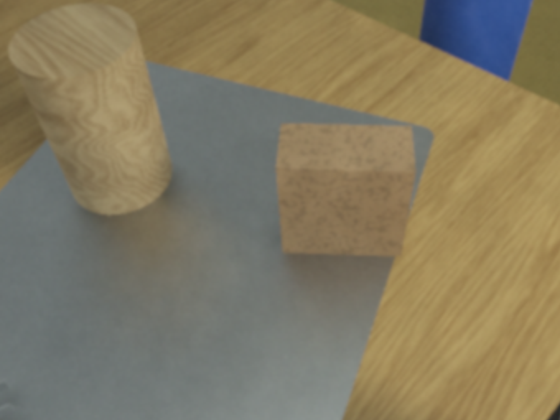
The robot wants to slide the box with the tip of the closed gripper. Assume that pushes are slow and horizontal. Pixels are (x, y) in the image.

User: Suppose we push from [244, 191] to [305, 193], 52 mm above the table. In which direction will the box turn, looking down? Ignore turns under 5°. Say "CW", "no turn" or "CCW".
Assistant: CCW
